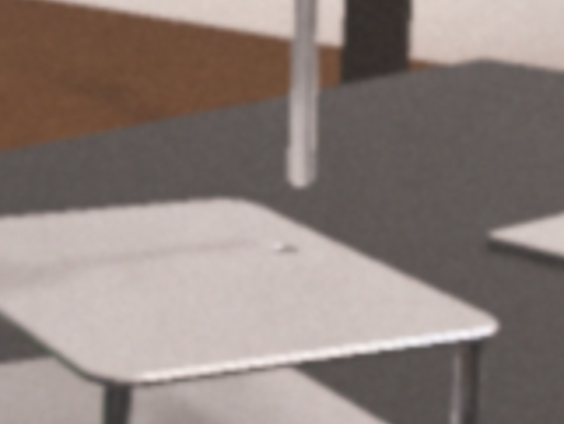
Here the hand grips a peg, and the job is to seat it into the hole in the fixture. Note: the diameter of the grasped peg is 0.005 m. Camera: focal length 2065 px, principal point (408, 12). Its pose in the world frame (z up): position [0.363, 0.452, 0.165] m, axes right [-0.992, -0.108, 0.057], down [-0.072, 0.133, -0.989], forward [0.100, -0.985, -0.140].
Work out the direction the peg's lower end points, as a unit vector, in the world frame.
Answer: [-0.01, -0.09, -1.00]
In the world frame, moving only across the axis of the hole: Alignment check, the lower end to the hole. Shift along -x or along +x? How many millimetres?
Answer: 1.0 mm +x
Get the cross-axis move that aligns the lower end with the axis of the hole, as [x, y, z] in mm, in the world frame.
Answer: [1.0, 10.2, 0.0]
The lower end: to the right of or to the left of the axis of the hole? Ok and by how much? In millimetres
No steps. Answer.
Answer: 2.6 mm right
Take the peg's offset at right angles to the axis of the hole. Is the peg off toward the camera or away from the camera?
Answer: away from the camera
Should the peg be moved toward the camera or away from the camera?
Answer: toward the camera
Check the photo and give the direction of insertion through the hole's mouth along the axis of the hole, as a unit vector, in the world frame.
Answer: [0.00, 0.00, -1.00]
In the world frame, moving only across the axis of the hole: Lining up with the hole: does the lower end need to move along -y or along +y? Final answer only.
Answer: +y
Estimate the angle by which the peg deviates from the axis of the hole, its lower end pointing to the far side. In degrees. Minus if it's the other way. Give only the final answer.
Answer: 5
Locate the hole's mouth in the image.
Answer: (284, 249)
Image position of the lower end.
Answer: (301, 183)
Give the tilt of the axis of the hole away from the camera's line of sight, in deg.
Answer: 75
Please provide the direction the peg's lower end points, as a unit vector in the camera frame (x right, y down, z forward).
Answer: [-0.04, 0.97, 0.22]
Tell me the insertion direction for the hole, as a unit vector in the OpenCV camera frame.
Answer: [-0.06, 0.99, 0.14]
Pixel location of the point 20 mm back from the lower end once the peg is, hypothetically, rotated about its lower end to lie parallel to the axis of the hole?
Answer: (306, 86)
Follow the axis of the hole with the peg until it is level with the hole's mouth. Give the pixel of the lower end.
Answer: (298, 237)
